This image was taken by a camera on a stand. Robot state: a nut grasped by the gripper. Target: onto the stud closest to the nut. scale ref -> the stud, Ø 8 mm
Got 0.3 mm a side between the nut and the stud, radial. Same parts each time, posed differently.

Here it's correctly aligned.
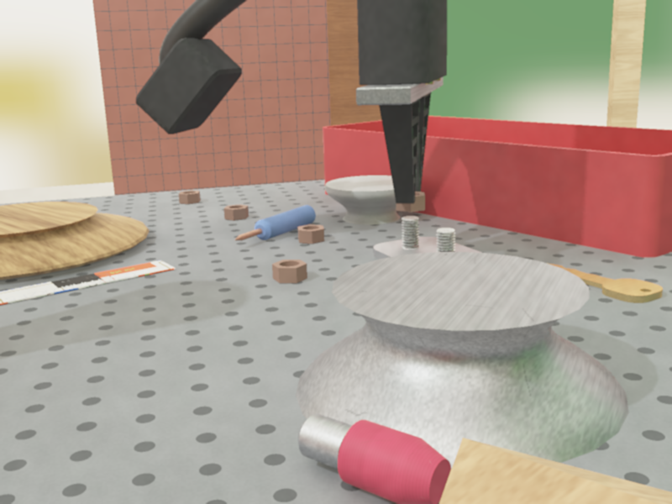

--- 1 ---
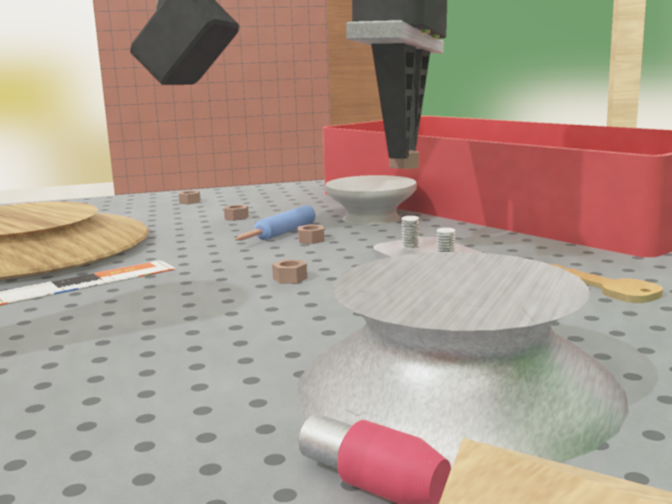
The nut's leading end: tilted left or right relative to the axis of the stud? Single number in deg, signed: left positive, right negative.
1
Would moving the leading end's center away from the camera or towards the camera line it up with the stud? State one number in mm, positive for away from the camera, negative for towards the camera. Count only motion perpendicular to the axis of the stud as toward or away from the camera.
2
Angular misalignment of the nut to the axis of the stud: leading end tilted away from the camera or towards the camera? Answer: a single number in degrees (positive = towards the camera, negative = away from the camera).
2
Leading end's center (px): [403, 167]
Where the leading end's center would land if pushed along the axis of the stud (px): [404, 219]

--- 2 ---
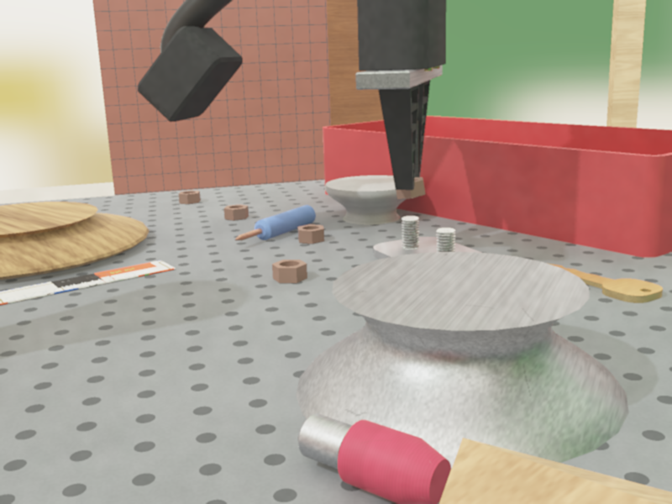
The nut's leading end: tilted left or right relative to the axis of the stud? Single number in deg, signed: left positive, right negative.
-9
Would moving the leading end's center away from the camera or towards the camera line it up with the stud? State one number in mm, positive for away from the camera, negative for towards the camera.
-5
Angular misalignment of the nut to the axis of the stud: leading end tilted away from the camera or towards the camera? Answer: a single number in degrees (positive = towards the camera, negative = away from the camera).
0
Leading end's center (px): [411, 195]
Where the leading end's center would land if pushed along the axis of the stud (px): [411, 215]

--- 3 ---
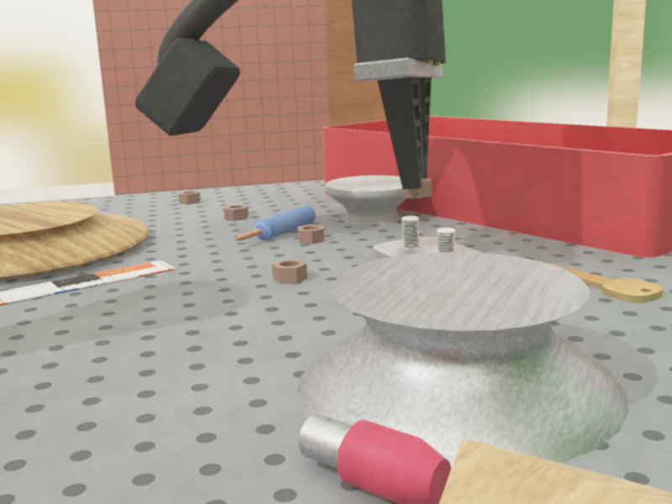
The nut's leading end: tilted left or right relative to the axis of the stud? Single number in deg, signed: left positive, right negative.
-4
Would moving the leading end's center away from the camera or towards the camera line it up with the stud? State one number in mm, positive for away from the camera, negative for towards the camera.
4
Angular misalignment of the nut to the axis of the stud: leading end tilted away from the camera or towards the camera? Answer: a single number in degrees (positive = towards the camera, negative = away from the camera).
3
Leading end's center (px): [417, 195]
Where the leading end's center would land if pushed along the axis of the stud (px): [417, 219]
